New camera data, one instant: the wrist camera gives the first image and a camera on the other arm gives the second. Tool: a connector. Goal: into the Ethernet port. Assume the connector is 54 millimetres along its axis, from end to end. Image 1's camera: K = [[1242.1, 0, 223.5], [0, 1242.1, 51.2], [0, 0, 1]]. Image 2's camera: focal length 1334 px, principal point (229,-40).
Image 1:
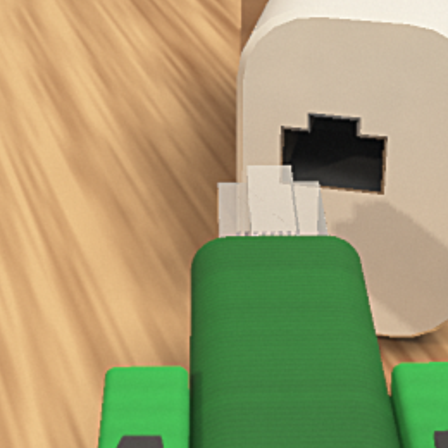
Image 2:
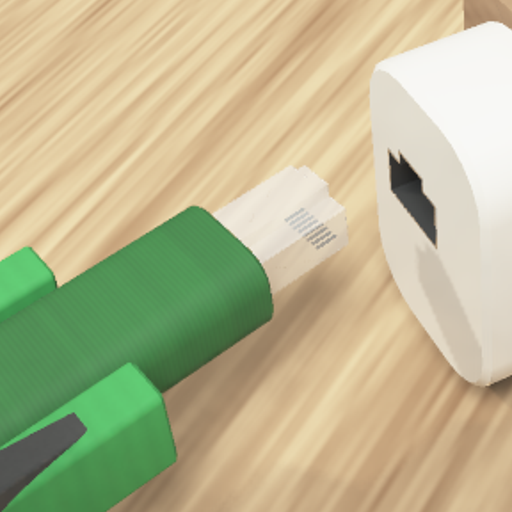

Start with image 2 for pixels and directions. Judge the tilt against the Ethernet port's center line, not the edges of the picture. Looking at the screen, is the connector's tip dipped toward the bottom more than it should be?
No

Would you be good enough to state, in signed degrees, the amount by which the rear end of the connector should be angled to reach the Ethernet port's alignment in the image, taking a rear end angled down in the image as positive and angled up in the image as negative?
-10°

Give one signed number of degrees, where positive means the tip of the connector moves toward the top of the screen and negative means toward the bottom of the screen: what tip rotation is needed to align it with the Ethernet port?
-10

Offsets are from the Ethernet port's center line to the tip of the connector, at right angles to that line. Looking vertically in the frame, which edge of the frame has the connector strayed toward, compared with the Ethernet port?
The top edge

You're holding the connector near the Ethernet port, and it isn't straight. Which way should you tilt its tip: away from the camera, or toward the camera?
toward

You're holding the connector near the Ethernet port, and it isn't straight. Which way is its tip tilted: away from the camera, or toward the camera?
away

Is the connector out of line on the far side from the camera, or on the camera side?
On the far side from the camera, 4.6 mm.

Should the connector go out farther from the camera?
No
